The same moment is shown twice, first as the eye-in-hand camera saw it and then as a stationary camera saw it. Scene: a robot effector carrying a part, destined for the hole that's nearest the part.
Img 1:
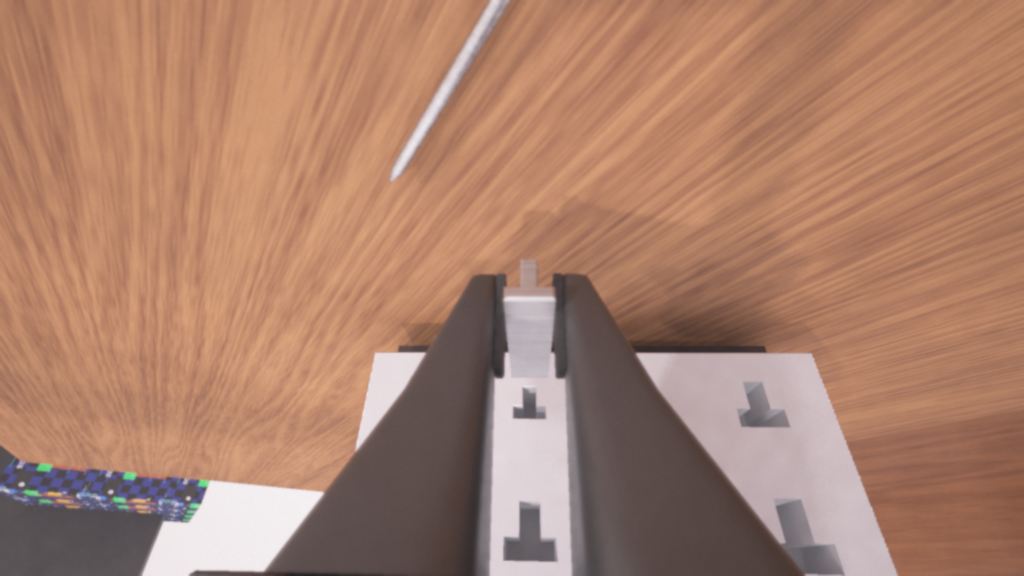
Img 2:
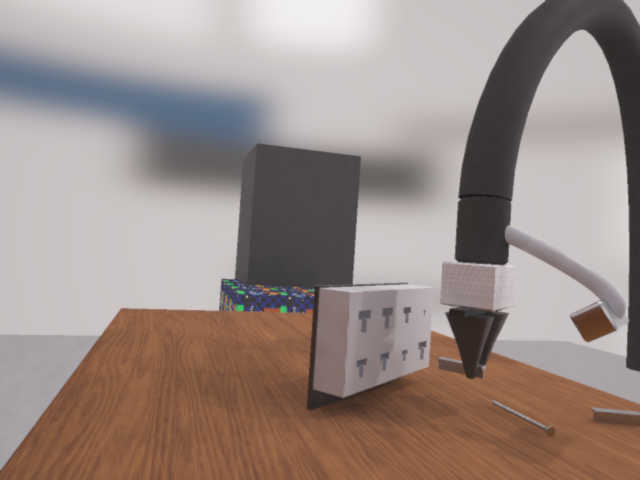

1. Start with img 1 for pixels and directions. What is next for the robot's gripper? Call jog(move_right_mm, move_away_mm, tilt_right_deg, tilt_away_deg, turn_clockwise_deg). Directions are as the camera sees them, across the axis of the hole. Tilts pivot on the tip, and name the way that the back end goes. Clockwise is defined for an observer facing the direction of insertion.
jog(-0.1, 0.1, 0, 0, 0)
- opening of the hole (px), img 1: (529, 402)
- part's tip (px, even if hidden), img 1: (529, 361)
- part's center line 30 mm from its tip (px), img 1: (529, 303)
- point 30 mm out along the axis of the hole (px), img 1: (529, 366)
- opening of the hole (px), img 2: (404, 356)
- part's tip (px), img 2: (439, 363)
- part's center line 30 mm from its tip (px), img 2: (472, 370)
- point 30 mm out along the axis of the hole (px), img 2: (435, 362)
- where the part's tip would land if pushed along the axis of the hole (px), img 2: (404, 356)
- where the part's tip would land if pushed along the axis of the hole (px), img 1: (529, 402)
